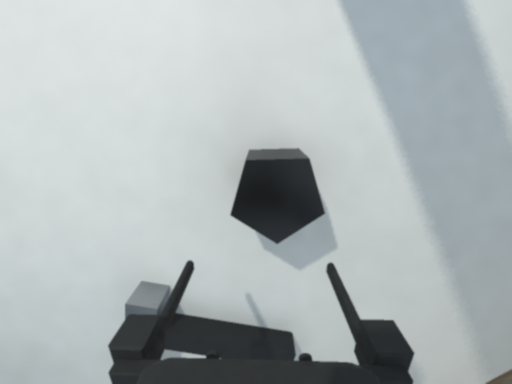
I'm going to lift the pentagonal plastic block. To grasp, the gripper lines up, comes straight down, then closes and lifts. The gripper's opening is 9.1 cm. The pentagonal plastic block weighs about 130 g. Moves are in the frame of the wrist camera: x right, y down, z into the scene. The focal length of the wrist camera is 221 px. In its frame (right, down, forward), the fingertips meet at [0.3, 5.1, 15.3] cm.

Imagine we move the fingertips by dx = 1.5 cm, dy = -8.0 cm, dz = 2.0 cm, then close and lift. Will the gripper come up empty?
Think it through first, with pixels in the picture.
Open fingertips: [220, 154] and [336, 155]
Their height above the table: 1.8 cm
Way in: clear.
The fingers overlap it by 2.7 cm from their tips.
Width at the pads: 4.4 cm
Once gripped, the pads press on it about 20° from head-on.
Weight: about 130 g
Center of mass: [275, 189], 2.8 cm horizontally from the middle of where it's gripped
The pads can hold that.
Answer: No
